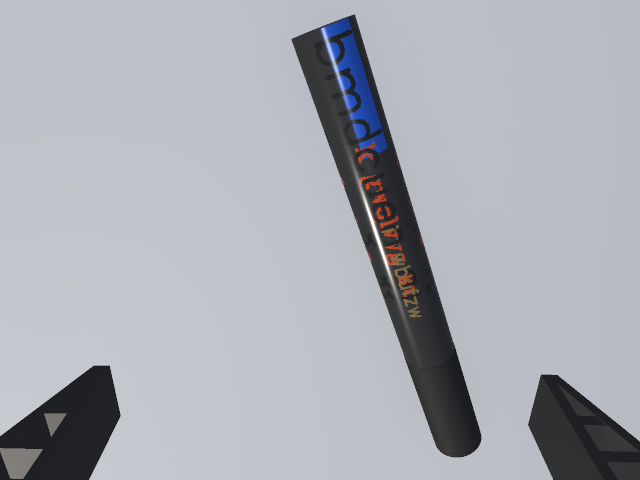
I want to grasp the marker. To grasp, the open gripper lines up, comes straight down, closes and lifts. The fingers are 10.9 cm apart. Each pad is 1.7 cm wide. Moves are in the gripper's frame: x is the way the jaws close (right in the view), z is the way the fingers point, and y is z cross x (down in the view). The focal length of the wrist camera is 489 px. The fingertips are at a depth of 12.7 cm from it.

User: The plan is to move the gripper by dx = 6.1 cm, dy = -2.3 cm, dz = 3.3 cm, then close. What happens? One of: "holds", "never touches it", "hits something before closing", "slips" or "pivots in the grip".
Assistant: holds

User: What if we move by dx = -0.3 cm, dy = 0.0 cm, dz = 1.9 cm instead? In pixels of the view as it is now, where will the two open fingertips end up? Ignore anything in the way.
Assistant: (130, 346) and (499, 353)

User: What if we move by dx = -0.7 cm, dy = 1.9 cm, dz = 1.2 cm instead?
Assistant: (120, 412) and (484, 420)

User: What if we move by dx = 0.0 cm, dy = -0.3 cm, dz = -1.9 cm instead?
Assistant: (79, 444) and (569, 455)

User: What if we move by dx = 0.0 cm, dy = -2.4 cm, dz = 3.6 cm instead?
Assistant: (148, 247) and (505, 253)
